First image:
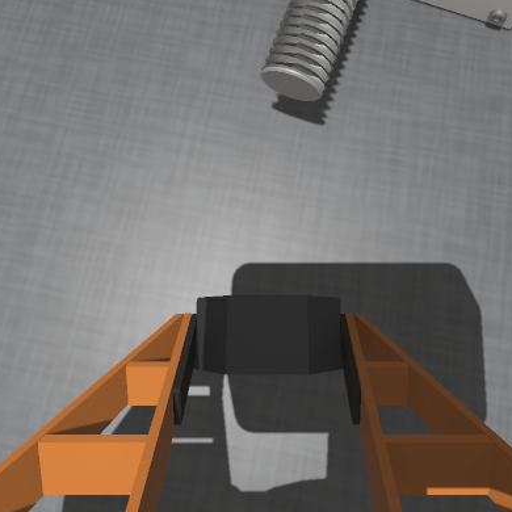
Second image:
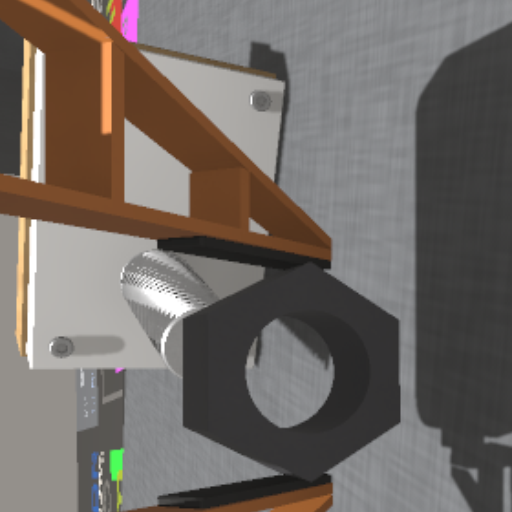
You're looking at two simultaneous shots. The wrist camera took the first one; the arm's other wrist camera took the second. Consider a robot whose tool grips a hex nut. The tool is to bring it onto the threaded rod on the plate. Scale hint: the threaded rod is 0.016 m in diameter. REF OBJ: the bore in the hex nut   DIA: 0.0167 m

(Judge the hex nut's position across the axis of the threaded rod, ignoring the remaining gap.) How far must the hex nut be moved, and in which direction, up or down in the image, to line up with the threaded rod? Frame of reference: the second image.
11.7 mm down

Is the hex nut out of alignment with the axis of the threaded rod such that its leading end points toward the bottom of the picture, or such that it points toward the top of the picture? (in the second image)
Down
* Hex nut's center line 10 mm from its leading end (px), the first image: (268, 349)
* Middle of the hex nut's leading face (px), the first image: (268, 297)
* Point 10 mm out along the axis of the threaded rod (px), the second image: (219, 364)
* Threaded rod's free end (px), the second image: (205, 346)
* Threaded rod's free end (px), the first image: (290, 86)
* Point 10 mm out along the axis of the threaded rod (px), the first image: (275, 124)
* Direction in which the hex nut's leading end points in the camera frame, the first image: [0.00, -0.95, 0.32]
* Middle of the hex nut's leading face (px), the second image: (278, 372)
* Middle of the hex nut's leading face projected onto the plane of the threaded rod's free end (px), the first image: (338, 100)
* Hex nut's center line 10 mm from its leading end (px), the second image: (301, 371)
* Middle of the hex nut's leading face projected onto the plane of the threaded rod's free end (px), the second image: (203, 287)

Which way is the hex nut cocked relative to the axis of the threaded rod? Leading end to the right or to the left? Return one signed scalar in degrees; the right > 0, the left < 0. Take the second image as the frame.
-5

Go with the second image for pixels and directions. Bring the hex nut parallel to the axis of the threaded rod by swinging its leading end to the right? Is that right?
Yes
